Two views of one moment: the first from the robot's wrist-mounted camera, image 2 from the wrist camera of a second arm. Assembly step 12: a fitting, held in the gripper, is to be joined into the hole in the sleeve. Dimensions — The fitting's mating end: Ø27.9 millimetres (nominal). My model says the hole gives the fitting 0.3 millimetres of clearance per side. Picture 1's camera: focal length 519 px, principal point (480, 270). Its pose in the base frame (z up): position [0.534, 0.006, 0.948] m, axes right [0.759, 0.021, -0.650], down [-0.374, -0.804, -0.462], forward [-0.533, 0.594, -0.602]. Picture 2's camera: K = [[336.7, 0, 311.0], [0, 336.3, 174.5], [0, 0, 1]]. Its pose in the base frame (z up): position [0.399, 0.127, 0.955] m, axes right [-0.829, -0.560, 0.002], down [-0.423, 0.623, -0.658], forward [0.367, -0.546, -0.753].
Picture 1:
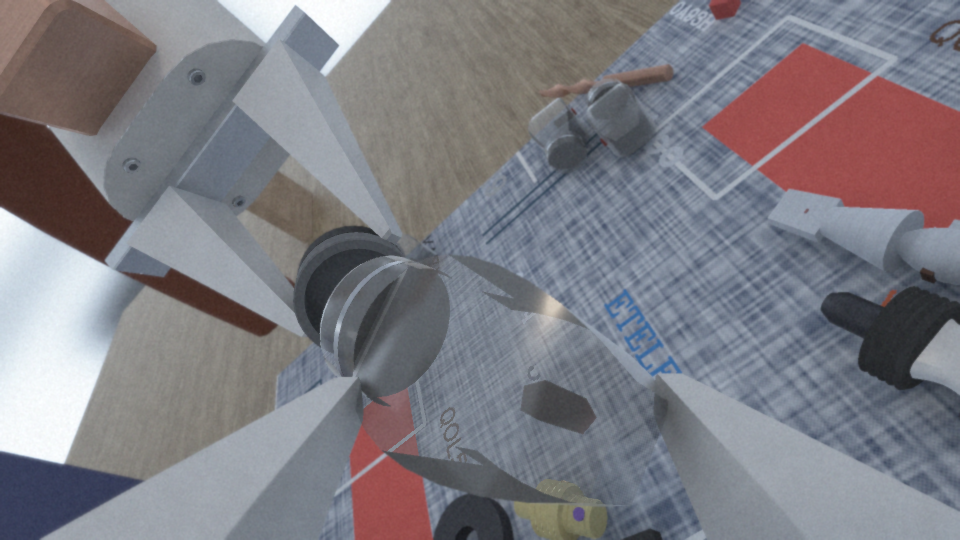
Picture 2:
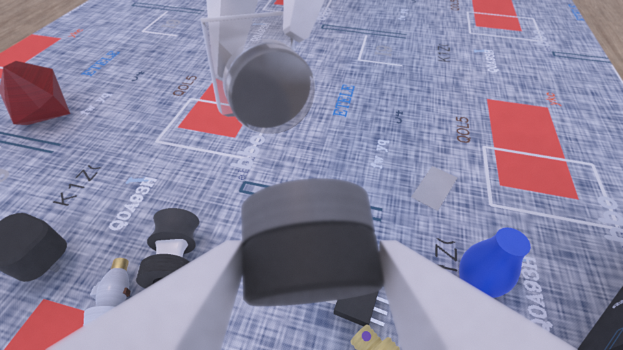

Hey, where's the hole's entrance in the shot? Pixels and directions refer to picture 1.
(359, 299)
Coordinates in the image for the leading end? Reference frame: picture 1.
(377, 319)
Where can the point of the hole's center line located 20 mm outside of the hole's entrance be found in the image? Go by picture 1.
(364, 323)
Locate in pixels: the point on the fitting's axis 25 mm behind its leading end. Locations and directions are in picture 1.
(462, 361)
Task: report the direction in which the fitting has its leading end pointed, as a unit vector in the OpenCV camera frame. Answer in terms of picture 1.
[-0.73, -0.24, 0.64]
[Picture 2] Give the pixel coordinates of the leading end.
(274, 95)
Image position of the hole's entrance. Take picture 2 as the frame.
(305, 204)
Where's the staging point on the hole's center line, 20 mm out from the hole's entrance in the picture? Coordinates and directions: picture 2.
(298, 141)
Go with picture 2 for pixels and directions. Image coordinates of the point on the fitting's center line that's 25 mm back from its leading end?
(256, 69)
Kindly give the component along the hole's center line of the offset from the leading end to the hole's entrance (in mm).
35.7
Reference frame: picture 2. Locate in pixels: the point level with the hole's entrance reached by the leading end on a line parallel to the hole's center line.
(283, 203)
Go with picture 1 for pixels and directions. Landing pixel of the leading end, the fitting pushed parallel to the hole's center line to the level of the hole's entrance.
(364, 277)
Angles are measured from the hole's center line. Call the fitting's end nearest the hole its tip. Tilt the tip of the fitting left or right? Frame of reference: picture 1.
Right
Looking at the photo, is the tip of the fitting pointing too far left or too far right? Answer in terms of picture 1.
It's pointing too far left.
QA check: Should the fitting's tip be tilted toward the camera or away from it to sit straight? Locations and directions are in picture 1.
The tip should be tilted 12° away from the camera.
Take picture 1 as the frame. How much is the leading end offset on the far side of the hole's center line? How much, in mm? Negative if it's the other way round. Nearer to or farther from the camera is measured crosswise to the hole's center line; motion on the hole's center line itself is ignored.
-5.7
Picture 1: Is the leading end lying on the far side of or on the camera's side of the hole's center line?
Camera's side
